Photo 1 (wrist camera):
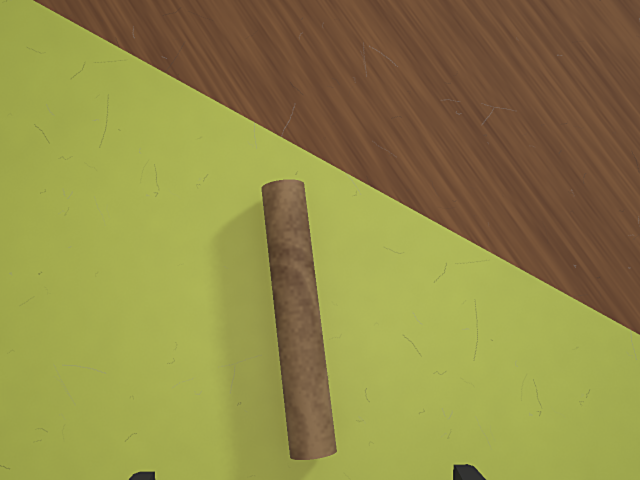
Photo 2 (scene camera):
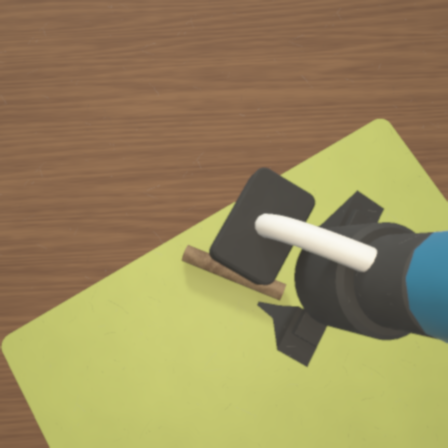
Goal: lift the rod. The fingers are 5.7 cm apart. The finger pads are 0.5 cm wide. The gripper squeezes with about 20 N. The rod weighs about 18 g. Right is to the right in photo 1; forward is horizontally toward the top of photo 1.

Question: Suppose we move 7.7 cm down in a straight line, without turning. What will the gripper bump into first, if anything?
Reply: Nothing
